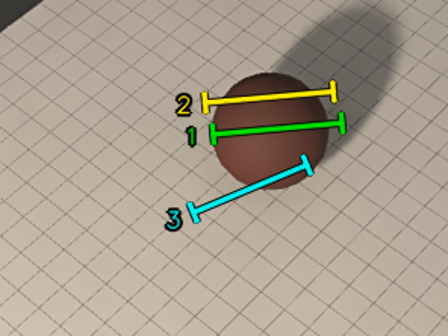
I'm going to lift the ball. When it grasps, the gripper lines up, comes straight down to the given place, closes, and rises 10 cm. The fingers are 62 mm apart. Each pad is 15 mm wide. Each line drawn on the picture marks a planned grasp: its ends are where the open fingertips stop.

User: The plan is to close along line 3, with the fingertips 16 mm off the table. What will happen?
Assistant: A finger hits the ball on the way in.
